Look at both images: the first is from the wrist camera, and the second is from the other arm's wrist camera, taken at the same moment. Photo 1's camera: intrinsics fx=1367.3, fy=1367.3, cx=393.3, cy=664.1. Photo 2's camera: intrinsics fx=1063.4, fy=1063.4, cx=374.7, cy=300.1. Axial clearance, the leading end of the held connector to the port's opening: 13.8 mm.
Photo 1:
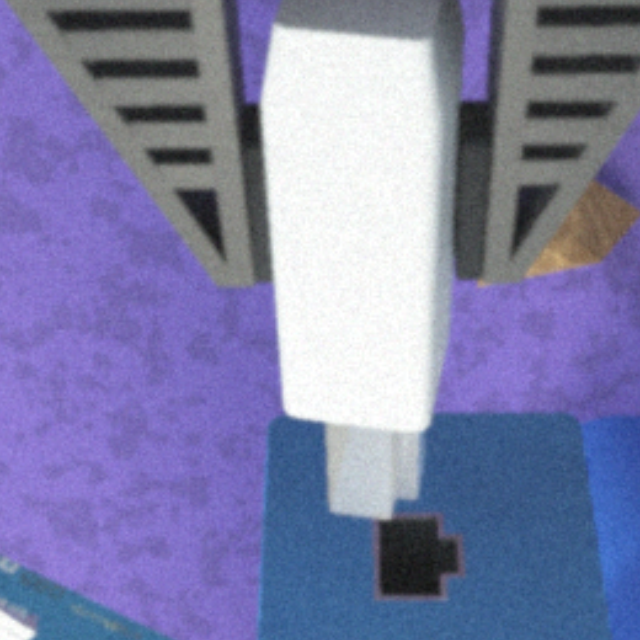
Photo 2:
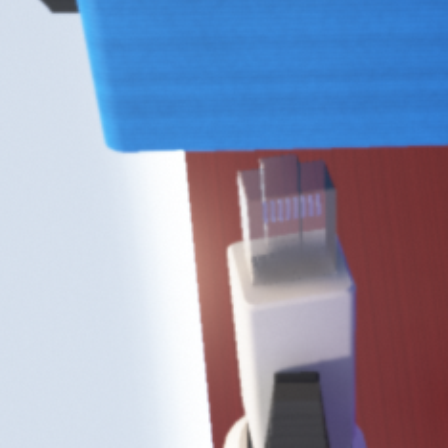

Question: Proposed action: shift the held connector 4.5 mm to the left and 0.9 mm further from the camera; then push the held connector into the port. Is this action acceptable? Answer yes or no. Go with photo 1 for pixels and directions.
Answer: No. That move goes the wrong way. Turn the held connector 10.8° anticlockwise, as seen from its rear end. Move the held connector 4.5 mm to the right and 0.9 mm further from the camera. Then slide it straight in.
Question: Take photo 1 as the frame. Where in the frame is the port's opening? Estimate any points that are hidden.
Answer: (409, 556)
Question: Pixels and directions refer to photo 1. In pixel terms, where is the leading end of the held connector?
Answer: (369, 478)
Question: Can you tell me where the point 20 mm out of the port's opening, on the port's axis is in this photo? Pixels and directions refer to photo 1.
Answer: (412, 431)
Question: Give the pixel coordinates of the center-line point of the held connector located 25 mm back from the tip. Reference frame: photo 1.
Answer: (368, 291)
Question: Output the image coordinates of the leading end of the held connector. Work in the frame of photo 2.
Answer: (286, 179)
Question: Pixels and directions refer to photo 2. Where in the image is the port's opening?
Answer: (287, 67)
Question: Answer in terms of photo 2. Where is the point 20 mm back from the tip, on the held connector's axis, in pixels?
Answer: (291, 291)
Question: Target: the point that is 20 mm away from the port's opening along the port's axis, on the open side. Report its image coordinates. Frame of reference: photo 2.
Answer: (293, 195)
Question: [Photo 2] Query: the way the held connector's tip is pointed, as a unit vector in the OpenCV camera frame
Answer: [0.02, -0.72, -0.69]
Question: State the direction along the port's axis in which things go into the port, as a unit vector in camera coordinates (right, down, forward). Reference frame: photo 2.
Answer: [0.02, -0.72, -0.69]
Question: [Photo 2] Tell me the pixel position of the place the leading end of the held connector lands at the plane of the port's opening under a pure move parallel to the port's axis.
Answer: (281, 87)
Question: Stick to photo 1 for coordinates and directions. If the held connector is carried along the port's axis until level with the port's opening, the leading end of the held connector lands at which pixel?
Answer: (370, 561)
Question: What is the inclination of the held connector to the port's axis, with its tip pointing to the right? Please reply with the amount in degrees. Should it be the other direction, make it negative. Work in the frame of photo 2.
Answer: 0.0
